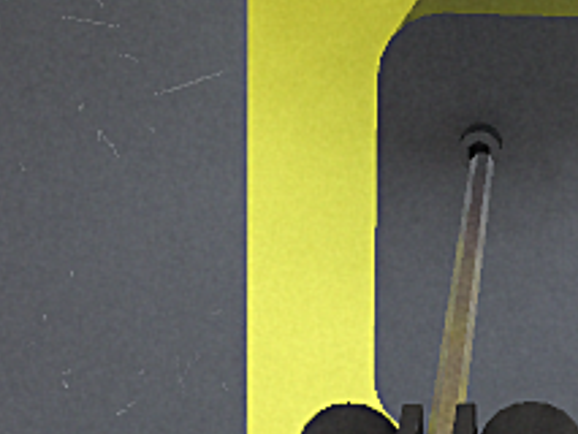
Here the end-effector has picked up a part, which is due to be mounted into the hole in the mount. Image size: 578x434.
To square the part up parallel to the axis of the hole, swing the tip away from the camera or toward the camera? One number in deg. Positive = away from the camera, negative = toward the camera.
+10

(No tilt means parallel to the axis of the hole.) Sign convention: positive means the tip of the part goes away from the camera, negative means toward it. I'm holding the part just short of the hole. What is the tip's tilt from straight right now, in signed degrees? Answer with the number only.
-10

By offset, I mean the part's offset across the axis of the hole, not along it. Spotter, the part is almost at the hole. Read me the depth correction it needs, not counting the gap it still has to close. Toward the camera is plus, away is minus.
+1.1 mm

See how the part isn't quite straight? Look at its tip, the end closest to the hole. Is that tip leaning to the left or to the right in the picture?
Left

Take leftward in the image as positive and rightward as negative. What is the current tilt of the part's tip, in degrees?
2°

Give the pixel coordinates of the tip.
(482, 161)

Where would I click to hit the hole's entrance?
(479, 152)

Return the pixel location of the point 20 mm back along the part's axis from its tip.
(470, 247)

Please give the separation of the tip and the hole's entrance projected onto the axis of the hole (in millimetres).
0.4

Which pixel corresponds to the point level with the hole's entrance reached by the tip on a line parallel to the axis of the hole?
(482, 160)

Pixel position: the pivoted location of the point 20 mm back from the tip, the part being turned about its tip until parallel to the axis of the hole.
(470, 220)
